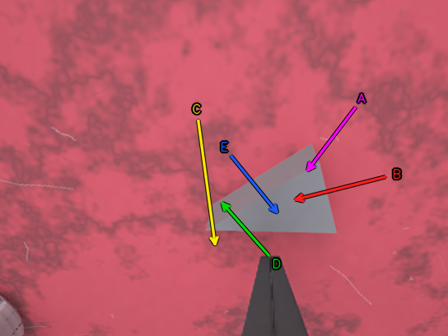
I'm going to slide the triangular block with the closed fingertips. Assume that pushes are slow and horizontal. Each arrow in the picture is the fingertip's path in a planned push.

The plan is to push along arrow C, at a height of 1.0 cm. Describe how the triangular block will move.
It slides, and turns counterclockwise by about 25° (seen from above).

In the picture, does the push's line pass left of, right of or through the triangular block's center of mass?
Left of it

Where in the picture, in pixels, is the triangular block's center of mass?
(284, 197)

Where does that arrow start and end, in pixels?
From (198, 120) to (215, 244)
